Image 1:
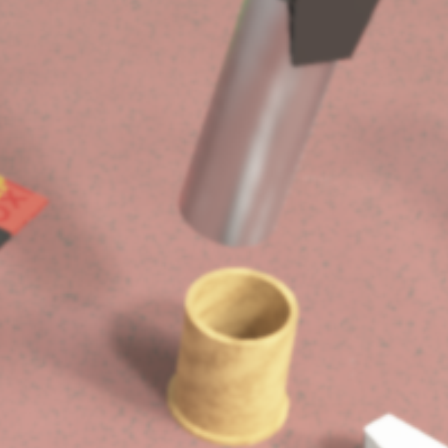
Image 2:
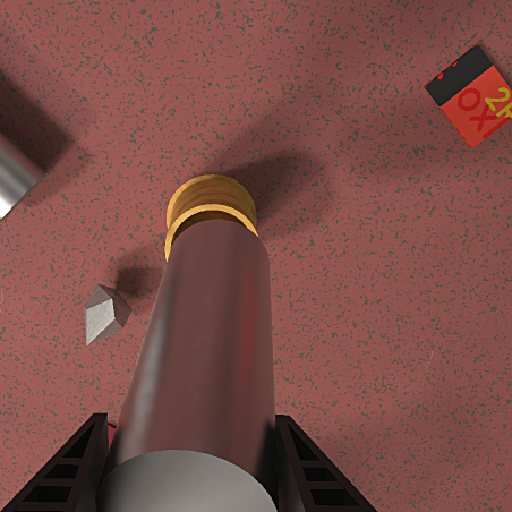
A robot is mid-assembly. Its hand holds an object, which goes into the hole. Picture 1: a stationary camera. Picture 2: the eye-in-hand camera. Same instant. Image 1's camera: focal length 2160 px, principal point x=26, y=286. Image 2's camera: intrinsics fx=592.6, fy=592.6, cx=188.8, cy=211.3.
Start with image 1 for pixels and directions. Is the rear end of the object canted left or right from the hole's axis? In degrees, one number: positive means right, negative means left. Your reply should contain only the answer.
8
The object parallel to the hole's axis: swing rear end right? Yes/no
no
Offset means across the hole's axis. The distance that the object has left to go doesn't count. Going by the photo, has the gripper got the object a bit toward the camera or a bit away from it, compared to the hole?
A bit toward the camera, 2.3 mm.
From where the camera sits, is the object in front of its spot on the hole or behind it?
in front
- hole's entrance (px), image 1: x=242, y=306
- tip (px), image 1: x=227, y=211
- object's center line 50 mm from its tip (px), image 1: x=274, y=78
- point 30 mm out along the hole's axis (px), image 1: x=253, y=230
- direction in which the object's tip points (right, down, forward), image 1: [-0.19, 0.69, 0.70]
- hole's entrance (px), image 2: x=212, y=250
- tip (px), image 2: x=218, y=265
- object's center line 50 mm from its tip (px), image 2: x=203, y=378
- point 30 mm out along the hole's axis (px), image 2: x=213, y=282
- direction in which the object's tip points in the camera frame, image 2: [0.11, -0.39, 0.92]
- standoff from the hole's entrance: 37.9 mm
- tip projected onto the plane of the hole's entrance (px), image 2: x=216, y=226
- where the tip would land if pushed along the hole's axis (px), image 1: x=213, y=307
